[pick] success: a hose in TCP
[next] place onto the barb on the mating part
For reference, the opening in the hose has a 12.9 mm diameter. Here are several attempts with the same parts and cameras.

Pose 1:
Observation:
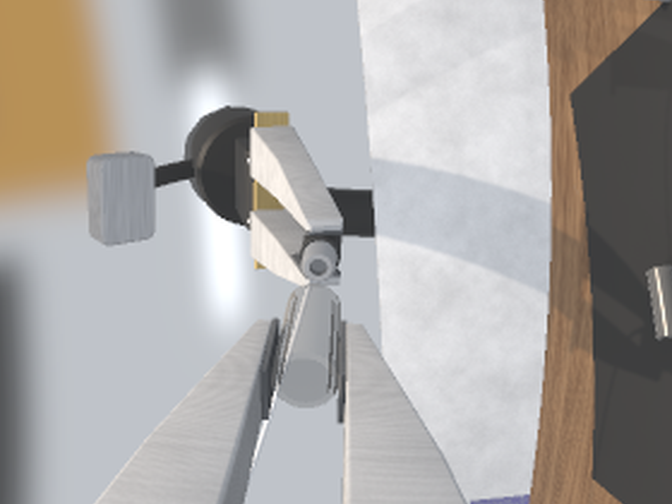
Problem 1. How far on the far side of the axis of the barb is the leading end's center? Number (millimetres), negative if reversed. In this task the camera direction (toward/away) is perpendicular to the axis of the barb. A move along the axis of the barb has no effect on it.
3.1
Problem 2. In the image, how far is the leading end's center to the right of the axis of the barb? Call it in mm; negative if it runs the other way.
0.5
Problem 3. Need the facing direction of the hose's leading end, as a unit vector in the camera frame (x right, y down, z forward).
[0.06, -0.43, 0.90]

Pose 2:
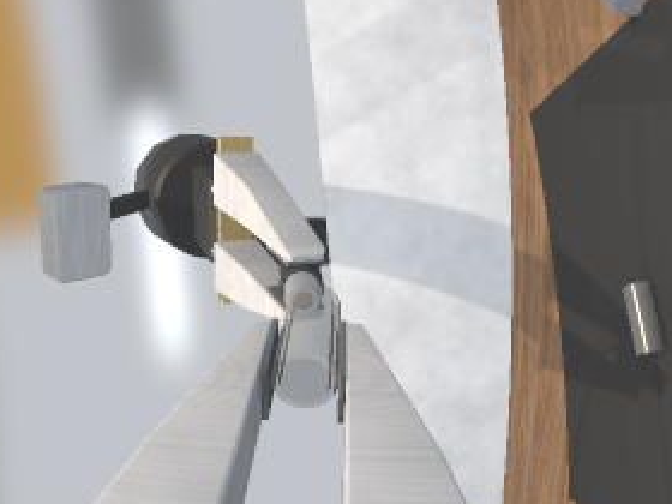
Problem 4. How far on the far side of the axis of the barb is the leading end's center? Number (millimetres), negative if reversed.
-1.3
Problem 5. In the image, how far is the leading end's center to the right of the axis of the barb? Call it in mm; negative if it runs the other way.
3.0
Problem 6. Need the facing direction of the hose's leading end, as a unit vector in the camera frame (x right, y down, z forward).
[0.06, -0.43, 0.90]

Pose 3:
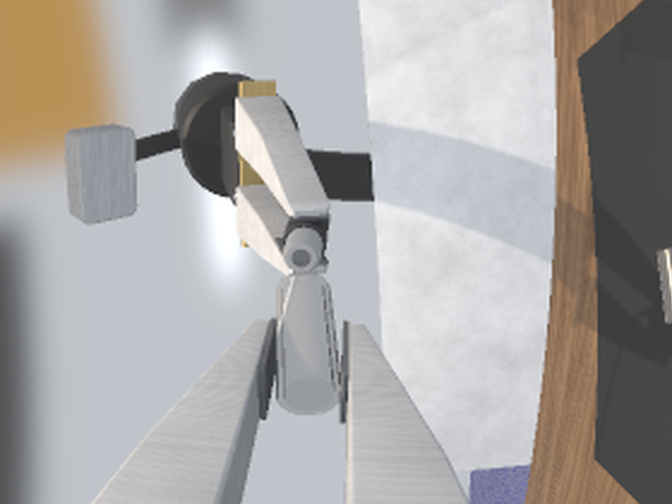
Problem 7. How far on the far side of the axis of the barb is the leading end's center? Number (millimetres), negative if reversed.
4.5
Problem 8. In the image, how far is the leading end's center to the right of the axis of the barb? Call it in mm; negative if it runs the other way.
2.6
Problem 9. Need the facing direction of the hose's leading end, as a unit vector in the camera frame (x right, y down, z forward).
[-0.05, -0.65, 0.76]

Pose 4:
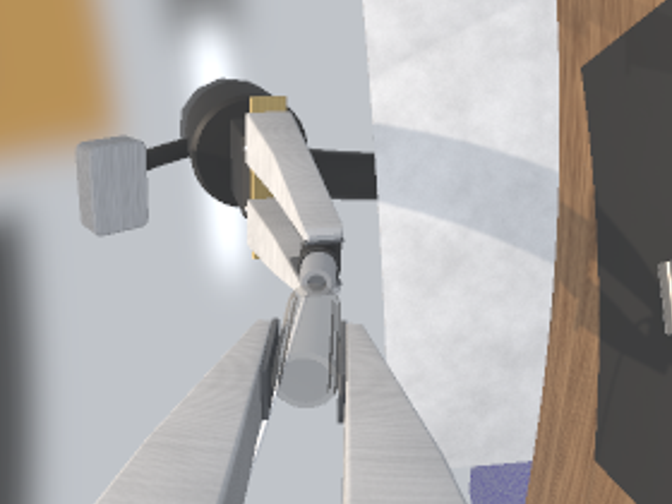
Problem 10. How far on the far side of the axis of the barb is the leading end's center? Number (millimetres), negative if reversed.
0.0
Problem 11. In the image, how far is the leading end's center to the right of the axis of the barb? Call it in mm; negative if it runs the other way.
0.0
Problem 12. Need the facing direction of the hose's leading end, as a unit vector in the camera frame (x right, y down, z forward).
[0.06, -0.43, 0.90]

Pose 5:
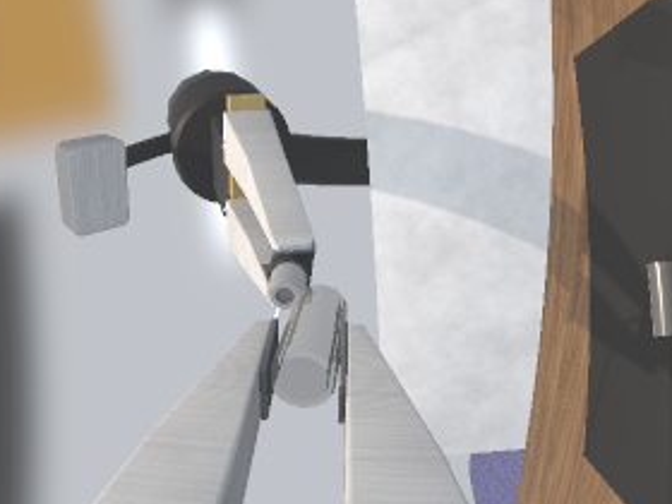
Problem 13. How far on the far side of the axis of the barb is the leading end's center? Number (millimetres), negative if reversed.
-4.3
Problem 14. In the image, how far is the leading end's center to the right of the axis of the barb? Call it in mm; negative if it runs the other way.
11.6
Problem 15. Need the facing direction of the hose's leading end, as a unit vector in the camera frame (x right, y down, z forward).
[0.12, -0.42, 0.90]

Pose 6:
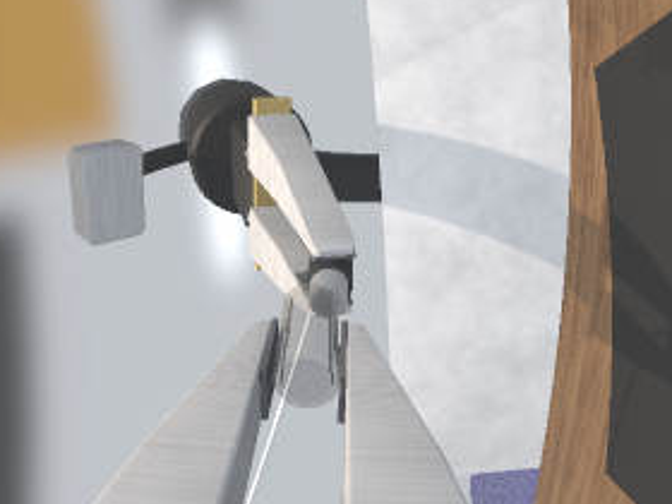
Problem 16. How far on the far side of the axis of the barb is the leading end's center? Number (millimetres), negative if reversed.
1.5
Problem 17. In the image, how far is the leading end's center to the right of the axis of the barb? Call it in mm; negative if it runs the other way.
-5.2
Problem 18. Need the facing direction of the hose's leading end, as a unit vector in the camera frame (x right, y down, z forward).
[0.02, -0.44, 0.90]

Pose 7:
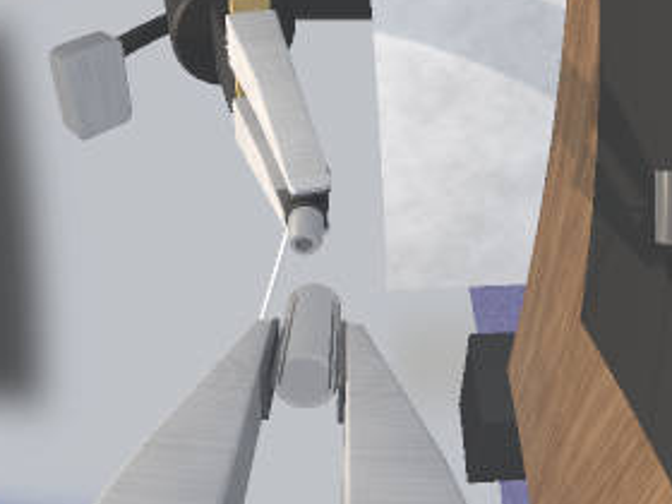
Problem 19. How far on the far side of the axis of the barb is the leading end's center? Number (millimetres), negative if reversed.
0.1
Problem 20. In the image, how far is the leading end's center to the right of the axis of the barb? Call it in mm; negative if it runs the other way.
4.5
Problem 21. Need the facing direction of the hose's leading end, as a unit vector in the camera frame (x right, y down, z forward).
[0.06, -0.43, 0.90]
